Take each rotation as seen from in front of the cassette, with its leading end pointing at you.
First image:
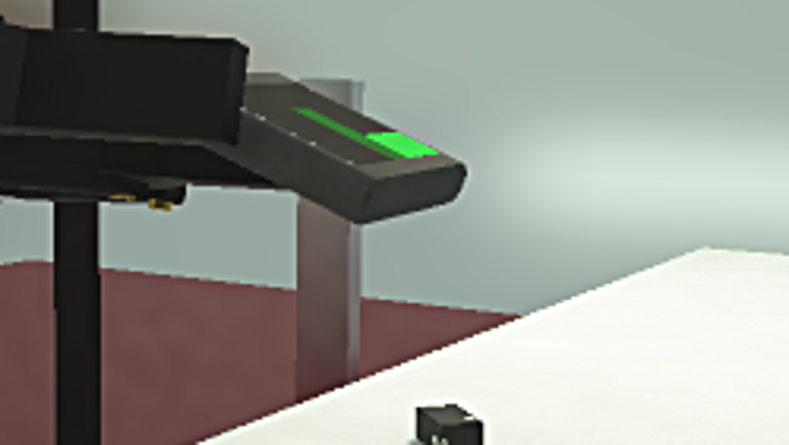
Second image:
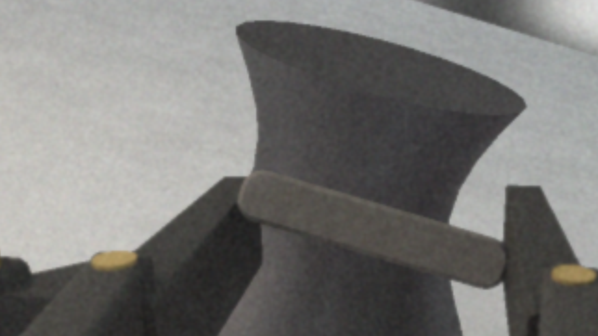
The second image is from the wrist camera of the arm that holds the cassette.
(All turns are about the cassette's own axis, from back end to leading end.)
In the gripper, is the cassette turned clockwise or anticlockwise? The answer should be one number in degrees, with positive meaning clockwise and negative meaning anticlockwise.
-15
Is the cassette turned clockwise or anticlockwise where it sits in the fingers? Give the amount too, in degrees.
anticlockwise, 15°
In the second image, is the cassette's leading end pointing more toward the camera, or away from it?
away
